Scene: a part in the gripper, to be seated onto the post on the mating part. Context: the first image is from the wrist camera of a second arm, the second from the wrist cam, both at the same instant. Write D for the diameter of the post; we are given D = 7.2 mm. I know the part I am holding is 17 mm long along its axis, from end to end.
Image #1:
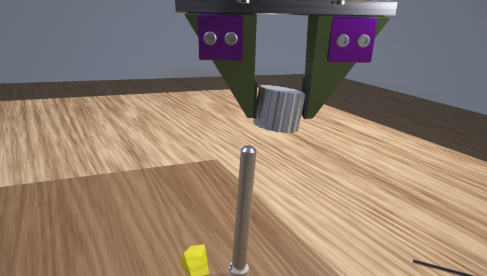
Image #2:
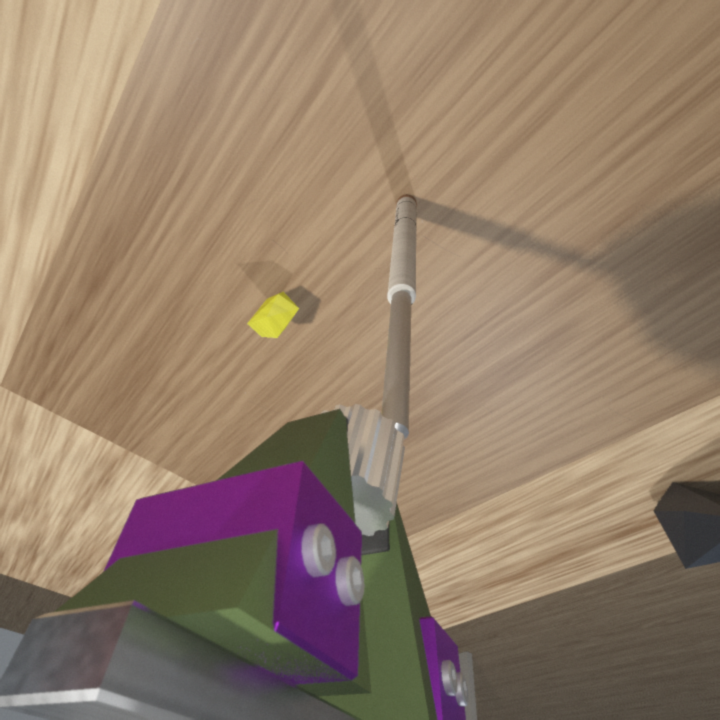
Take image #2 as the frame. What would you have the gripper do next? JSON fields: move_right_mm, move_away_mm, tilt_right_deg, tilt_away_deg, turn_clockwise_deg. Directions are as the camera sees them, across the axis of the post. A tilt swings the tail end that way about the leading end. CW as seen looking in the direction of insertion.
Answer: {"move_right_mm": 8.2, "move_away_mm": 8.8, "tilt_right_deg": 6, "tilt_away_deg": 3, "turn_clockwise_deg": 0}
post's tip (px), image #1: [249, 146]
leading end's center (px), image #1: [275, 126]
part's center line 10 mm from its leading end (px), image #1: [279, 104]
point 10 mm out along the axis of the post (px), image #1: [250, 125]
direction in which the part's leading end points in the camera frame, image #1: [-0.16, 0.95, 0.26]
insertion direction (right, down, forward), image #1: [-0.07, 0.94, 0.33]
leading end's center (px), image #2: [358, 439]
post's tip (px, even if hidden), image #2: [394, 436]
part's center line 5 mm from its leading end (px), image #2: [353, 456]
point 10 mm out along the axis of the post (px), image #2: [392, 470]
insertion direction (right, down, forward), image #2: [0.10, -0.64, 0.76]
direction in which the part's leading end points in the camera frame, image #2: [0.20, -0.59, 0.78]
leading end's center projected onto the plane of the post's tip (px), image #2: [362, 408]
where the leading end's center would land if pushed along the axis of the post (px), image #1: [273, 145]

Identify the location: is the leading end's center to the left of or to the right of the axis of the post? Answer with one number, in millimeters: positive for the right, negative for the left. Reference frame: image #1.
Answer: 11.0

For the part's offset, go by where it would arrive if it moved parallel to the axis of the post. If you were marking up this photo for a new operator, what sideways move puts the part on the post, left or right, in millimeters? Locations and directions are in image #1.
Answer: Left, 11.0 mm

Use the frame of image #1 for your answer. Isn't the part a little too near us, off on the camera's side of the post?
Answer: No

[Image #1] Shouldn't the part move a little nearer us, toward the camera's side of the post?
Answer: Yes
